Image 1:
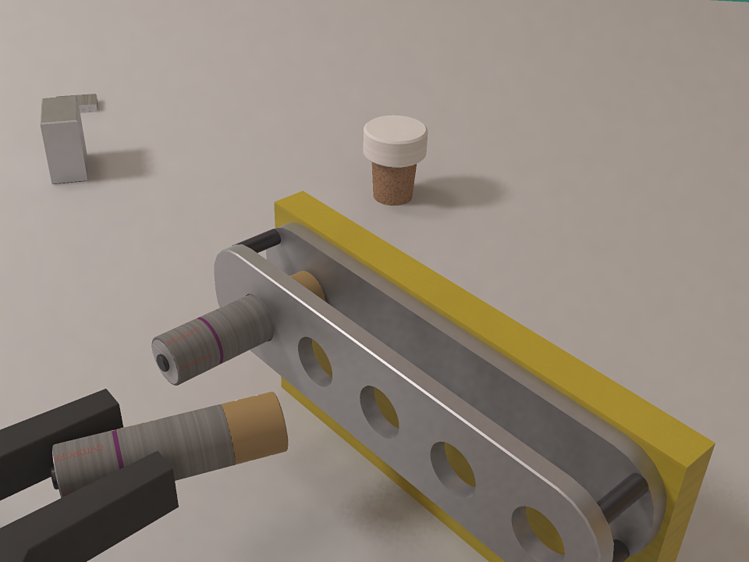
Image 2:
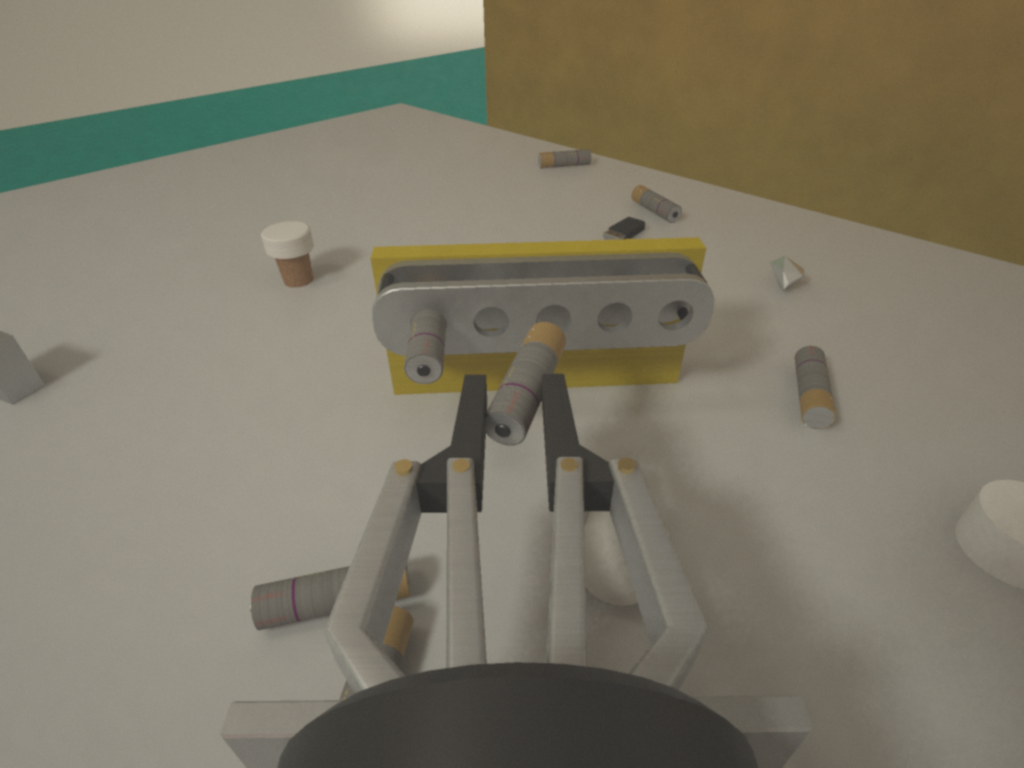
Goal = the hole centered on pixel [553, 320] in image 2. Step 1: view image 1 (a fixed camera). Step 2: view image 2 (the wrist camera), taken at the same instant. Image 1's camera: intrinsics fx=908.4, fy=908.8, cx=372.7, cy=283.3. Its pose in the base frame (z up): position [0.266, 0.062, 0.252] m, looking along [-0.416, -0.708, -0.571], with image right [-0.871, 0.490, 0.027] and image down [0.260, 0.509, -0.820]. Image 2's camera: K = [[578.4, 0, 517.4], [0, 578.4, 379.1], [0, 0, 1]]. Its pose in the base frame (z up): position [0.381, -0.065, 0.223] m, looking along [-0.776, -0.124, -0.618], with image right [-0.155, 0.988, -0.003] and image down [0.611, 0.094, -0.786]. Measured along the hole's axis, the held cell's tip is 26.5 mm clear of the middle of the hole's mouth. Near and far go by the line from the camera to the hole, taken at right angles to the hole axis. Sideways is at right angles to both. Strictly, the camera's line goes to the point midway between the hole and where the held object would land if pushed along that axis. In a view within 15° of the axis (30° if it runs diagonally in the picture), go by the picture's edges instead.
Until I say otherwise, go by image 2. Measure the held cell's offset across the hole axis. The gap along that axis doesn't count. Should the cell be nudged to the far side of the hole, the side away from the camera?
Yes
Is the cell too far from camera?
No
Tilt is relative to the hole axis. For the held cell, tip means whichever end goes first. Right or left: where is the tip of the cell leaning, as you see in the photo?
right
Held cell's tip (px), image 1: x=280, y=421
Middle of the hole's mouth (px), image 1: x=379, y=412
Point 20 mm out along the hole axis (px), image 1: x=317, y=449
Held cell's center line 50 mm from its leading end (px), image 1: x=58, y=477
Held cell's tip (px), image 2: x=547, y=337
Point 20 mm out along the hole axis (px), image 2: x=559, y=347
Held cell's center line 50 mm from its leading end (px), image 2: x=503, y=429
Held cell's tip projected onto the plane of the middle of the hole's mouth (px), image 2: x=540, y=301
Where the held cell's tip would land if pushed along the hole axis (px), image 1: x=365, y=373
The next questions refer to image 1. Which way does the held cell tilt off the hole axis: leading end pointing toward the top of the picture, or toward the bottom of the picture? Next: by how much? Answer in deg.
Down, 15°
